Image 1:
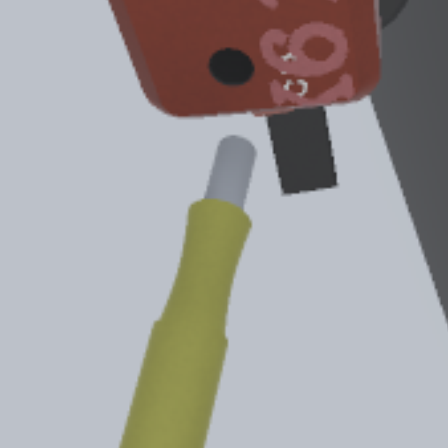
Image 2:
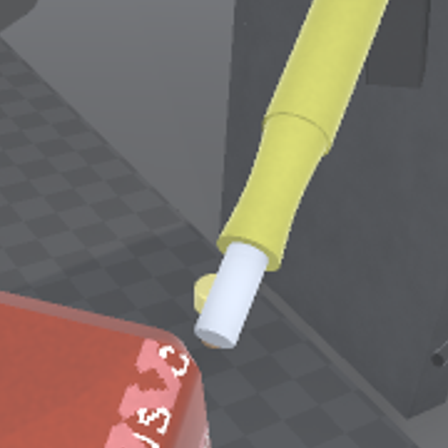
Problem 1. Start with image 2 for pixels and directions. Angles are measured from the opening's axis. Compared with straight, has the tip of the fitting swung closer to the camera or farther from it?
farther

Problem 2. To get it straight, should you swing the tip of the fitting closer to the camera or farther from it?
closer

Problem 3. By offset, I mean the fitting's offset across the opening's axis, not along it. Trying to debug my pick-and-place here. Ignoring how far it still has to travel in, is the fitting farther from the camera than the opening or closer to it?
Closer

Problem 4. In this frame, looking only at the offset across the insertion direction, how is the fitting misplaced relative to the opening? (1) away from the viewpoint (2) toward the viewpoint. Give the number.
2

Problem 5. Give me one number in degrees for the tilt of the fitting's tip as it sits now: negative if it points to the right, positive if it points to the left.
+3°

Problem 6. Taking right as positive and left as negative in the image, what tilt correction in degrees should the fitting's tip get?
3°

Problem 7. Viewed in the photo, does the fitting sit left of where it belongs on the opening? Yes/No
No

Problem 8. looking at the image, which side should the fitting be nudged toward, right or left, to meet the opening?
left

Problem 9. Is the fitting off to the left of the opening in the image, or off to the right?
It's off to the right.
